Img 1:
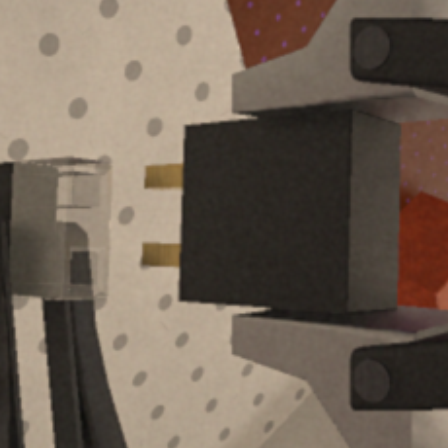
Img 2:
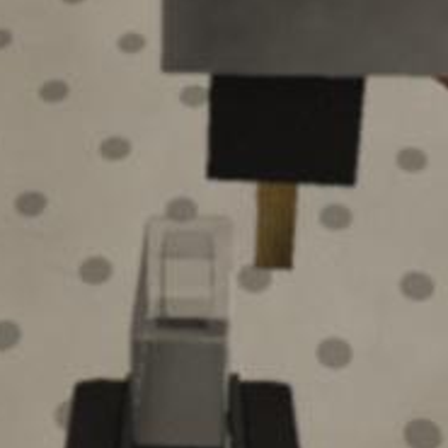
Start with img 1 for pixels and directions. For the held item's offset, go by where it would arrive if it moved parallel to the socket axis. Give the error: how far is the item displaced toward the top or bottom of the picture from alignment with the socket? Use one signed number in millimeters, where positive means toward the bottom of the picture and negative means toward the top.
-2 mm
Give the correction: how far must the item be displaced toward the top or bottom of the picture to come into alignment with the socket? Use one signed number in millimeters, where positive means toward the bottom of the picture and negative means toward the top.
+2 mm
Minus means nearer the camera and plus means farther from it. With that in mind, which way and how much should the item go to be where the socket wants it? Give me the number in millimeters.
-9 mm
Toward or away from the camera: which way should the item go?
Toward the camera
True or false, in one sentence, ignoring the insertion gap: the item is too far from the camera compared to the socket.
True, it is too far from the camera.
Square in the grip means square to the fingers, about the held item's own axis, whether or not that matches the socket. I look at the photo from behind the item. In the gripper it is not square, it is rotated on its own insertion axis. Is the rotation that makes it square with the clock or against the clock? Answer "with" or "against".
against
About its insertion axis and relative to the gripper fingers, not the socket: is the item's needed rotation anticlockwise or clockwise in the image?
anticlockwise
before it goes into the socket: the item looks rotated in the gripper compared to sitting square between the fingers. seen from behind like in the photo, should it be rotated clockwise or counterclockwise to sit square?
counterclockwise
